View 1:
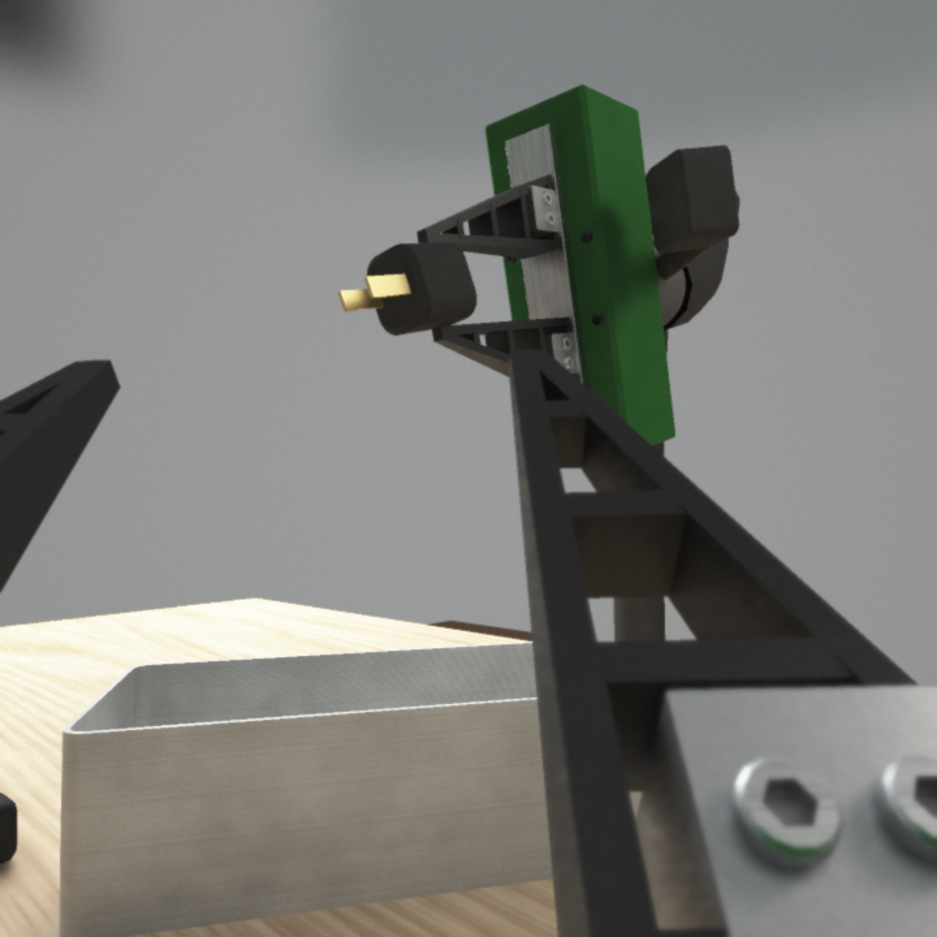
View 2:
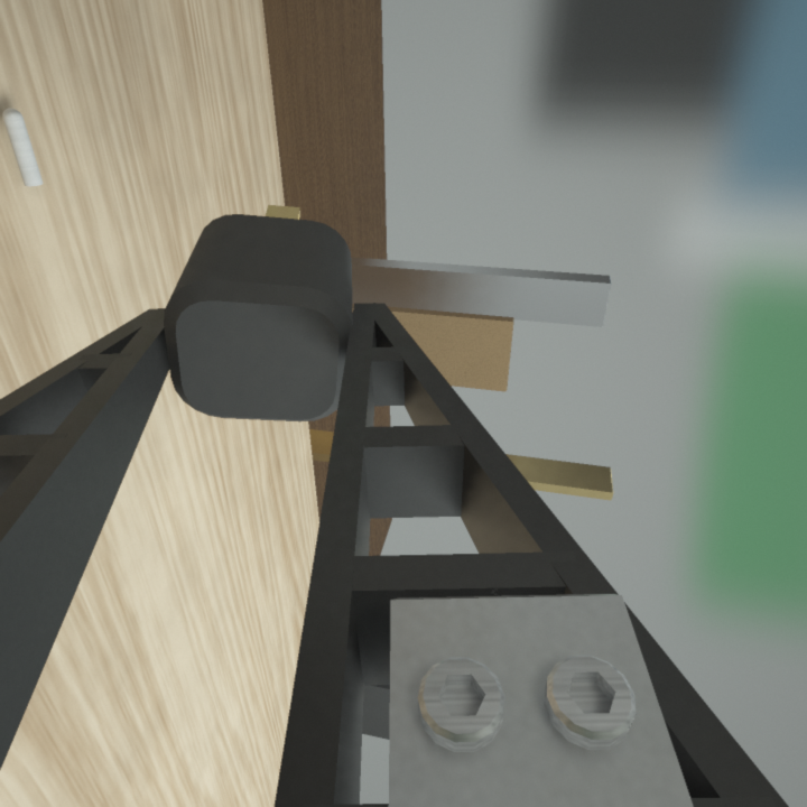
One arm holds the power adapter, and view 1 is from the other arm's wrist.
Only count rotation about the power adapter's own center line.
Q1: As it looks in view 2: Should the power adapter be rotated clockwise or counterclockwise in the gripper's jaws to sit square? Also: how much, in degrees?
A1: counterclockwise, 8.3°
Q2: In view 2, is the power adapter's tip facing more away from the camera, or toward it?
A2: away
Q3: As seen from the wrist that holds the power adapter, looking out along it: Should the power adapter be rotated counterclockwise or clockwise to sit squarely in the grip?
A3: counterclockwise
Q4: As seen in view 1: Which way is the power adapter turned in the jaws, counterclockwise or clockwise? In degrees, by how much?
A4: counterclockwise, 8.3°
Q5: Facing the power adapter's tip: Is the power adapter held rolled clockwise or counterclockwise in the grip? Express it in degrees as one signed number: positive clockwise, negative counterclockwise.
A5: -8.3
